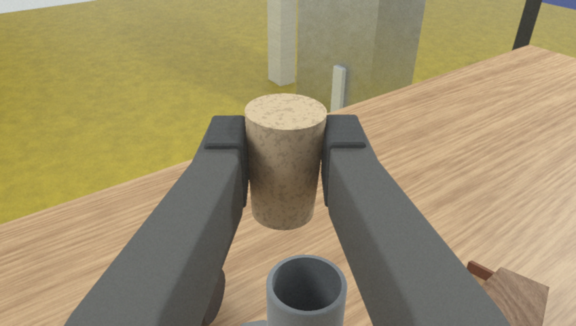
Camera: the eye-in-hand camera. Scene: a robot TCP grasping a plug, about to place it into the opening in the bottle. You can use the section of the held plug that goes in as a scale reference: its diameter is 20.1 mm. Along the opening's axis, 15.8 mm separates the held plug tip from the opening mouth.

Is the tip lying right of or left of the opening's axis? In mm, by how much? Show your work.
Tip at (282, 209), opening at (306, 282)
Gap along the axis ≈ 15.8 mm
Pushed straight in, it lands at (282, 248)
Its miss has a component of 24.9 px left
Scale that way ≈ 3.28 px/mm
Offset = 24.9 / 3.28 = 7.6 mm
So: left, 7.6 mm

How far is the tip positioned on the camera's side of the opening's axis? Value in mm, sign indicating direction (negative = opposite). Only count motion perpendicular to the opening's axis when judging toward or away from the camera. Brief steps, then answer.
Tip at (282, 209), opening at (306, 282)
Gap along the axis ≈ 15.8 mm
Pushed straight in, it lands at (282, 248)
Its miss has a component of 32.9 px away from the camera
Scale that way ≈ 2.41 px/mm
Offset = 32.9 / 2.41 = 13.7 mm
So: -13.7

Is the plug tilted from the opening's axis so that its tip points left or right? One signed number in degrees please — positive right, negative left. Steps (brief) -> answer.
Tip at (282, 209)
30 mm back along its center line: (285, 120)
If it were straight, that would be at (283, 120)
The difference has a component of 2.3 px right
At about 3.8 px/mm, that's 2.3 / 3.8 = 0.6 mm
Its rear end leans asin(0.6 / 30) = 1° that way, so its tip points left
So: -1

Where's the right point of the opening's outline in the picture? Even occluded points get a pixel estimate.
(341, 283)

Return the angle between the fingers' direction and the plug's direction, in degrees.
91 deg

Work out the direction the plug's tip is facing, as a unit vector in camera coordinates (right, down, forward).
[-0.03, 0.84, 0.54]
